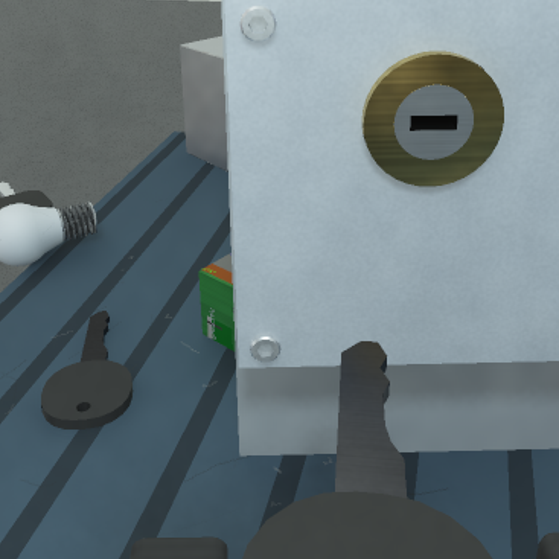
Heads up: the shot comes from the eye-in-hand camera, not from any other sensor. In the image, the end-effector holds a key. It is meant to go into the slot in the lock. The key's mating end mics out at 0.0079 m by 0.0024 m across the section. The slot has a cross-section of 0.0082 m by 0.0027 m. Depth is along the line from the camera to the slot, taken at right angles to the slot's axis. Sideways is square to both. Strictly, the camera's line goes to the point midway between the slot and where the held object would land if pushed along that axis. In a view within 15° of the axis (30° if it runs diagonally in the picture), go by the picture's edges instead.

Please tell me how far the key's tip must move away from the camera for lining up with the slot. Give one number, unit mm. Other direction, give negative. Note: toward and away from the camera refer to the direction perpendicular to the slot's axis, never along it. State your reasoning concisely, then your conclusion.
Tip at (369, 348), slot at (433, 122)
Gap along the axis ≈ 32.7 mm
Pushed straight in, it lands at (345, 238)
Its miss has a component of 77.6 px farther from the camera
Scale that way ≈ 5.02 px/mm
Offset = 77.6 / 5.02 = 15.5 mm
Answer: -15.5
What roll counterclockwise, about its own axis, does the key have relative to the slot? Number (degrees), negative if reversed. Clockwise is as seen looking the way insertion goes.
-1
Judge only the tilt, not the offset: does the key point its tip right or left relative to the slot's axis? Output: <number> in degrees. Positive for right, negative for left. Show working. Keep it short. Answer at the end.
Tip at (369, 348)
30 mm back along its center line: (370, 522)
If it were straight, that would be at (407, 523)
The difference has a component of 33.3 px left
At about 9.25 px/mm, that's 33.3 / 9.25 = 3.6 mm
Its tail end leans asin(3.6 / 30) = 7° that way, so its tip points right
Answer: 7
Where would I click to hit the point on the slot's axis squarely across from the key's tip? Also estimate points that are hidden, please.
(486, 207)
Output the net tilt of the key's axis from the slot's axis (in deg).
7°
